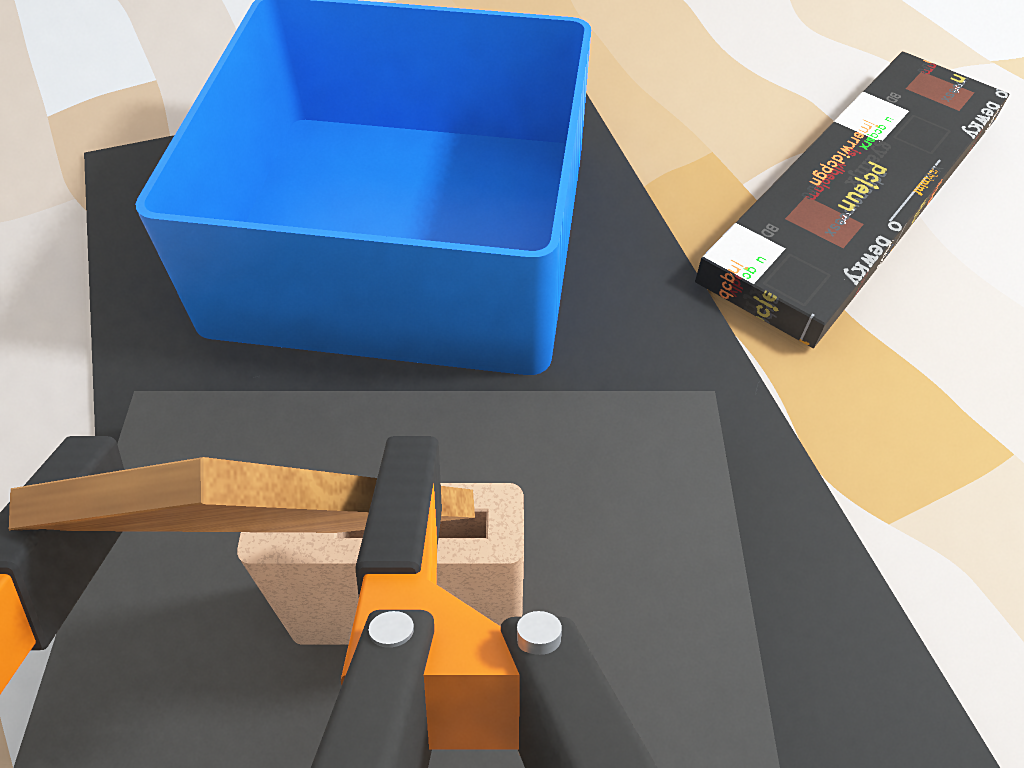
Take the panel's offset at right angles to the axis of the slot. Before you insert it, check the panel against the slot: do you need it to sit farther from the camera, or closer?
Farther

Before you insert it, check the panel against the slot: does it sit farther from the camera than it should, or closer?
Closer

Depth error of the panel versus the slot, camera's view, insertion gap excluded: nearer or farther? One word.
nearer

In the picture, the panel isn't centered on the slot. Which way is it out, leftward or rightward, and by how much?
Leftward, 1.2 mm

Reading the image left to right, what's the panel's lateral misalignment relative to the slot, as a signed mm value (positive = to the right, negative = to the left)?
-1.2 mm

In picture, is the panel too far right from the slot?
No

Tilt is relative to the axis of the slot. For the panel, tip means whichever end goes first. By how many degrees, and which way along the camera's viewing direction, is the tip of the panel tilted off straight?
18° away from the camera

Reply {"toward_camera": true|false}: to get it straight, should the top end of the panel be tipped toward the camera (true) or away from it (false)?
{"toward_camera": false}

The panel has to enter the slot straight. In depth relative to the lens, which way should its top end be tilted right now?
Away from the lens

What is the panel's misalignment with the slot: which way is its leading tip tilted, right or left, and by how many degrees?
Right, 29 degrees
